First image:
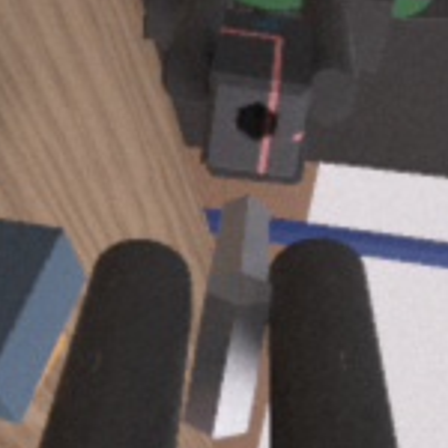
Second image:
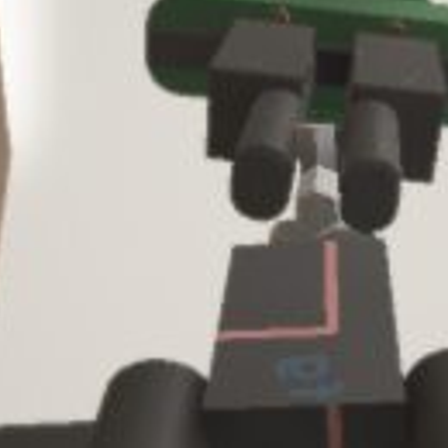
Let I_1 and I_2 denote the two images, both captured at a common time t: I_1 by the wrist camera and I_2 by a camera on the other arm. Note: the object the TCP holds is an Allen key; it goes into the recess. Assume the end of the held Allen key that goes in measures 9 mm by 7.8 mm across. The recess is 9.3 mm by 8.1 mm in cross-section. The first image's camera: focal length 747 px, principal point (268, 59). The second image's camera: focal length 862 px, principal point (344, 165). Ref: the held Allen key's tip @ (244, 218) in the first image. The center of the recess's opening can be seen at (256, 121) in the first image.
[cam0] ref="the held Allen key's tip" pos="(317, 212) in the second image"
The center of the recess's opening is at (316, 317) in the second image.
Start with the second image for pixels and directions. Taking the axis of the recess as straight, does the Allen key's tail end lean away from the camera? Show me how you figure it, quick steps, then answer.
Tip at (317, 212)
30 mm back along its center line: (319, 187)
If it were straight, that would be at (318, 139)
The difference has a component of 43.5 px away from the camera
At about 4.37 px/mm, that's 43.5 / 4.37 = 10.0 mm
Its tail end leans asin(10.0 / 30) = 19° that way, so its tip points toward the camera
Final answer: Yes

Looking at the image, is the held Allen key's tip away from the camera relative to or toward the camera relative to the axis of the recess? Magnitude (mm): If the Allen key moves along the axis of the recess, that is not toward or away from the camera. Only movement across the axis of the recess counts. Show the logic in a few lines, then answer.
Tip at (317, 212), recess at (316, 317)
Gap along the axis ≈ 29.9 mm
Pushed straight in, it lands at (315, 316)
Its miss has a component of 0.6 px toward the camera
Scale that way ≈ 5.79 px/mm
Offset = 0.6 / 5.79 = 0.1 mm
Final answer: Toward, 0.1 mm
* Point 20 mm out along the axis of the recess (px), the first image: (249, 181)
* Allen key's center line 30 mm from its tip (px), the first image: (235, 301)
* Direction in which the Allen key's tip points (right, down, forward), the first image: [0.01, -0.14, 0.99]
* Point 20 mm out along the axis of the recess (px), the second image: (317, 243)
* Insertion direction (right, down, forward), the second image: [0.02, 0.44, -0.90]
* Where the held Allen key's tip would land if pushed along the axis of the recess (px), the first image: (255, 122)
